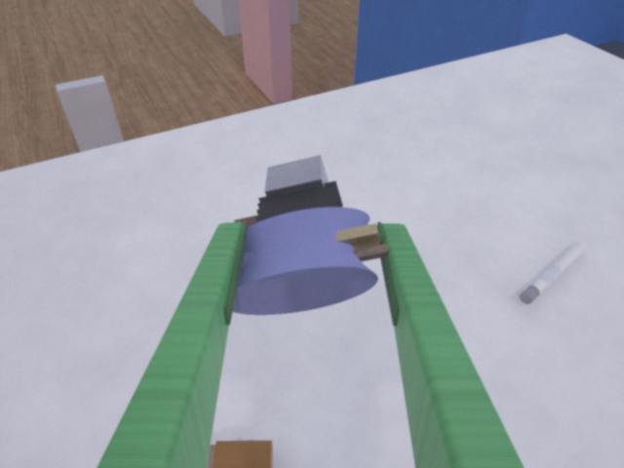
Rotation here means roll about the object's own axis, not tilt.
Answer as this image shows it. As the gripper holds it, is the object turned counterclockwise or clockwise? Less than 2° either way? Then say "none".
Counterclockwise

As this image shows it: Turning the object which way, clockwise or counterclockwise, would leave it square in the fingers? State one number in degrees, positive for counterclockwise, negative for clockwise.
-15

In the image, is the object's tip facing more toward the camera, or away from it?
Away
